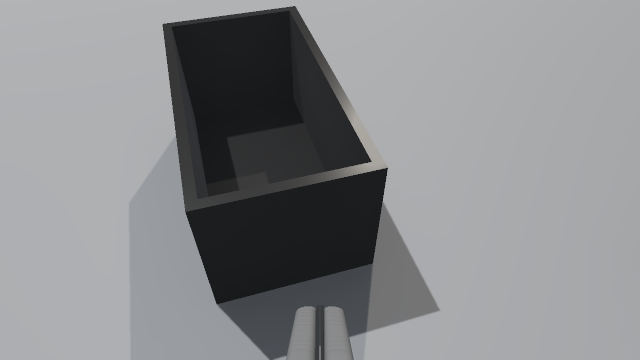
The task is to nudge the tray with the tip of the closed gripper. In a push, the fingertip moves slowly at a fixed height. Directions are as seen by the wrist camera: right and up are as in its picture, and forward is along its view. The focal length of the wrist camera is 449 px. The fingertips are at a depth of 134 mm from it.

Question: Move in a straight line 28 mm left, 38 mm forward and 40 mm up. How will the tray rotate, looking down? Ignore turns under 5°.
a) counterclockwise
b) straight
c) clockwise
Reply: c
